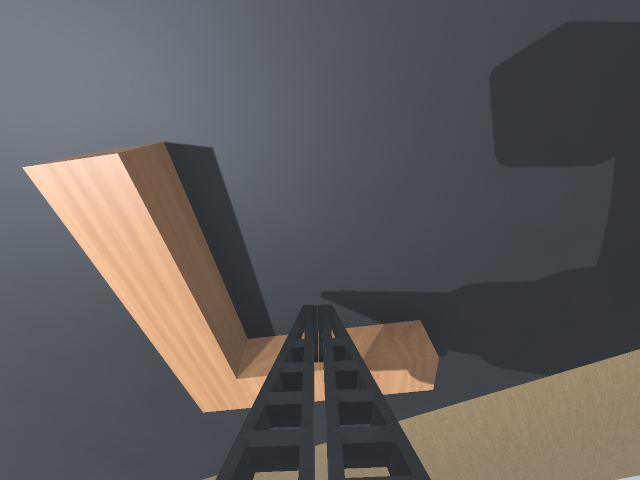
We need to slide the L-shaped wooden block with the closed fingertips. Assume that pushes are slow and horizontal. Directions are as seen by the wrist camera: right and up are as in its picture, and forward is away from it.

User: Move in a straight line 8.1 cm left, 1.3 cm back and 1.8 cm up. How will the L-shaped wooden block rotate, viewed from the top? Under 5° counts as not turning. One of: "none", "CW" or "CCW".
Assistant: CCW
